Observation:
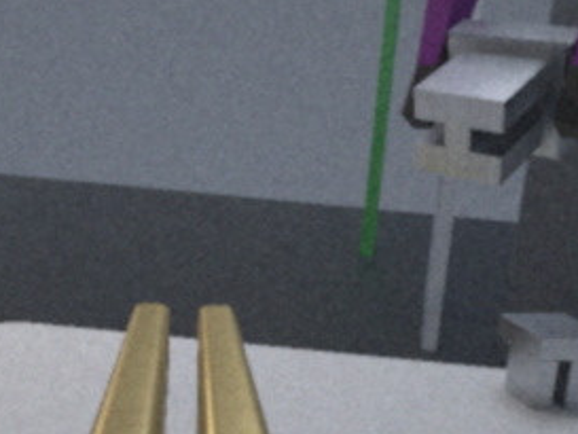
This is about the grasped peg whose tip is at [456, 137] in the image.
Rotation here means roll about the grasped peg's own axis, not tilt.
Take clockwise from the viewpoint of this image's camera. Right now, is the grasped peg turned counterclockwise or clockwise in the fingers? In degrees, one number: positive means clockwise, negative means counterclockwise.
5
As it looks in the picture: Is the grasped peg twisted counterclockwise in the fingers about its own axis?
no
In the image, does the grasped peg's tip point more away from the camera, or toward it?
toward
